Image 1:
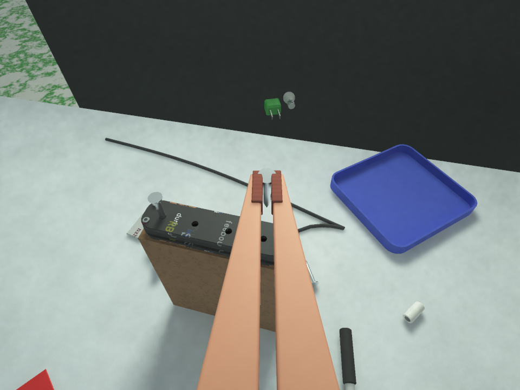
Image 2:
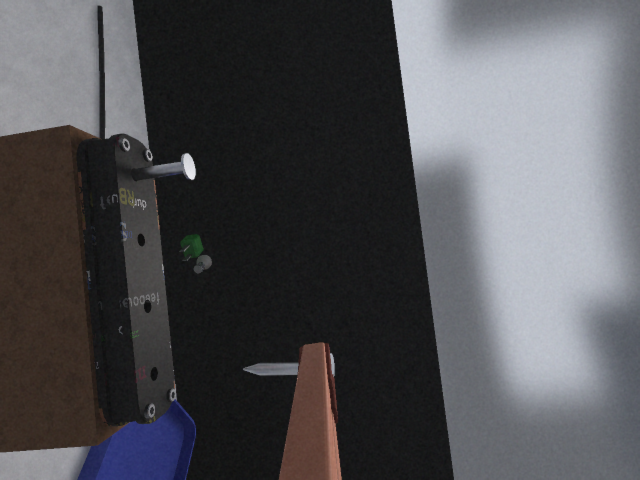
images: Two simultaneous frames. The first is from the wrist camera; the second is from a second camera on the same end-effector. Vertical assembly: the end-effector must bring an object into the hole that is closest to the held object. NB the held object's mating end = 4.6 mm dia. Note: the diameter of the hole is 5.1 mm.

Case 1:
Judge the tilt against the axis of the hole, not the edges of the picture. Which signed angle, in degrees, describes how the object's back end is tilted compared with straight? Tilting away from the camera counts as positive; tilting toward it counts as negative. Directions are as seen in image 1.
-8°

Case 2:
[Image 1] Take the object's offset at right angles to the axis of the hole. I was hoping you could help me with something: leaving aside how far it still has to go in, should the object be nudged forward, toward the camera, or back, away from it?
forward

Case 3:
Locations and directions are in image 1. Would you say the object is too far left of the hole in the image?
No
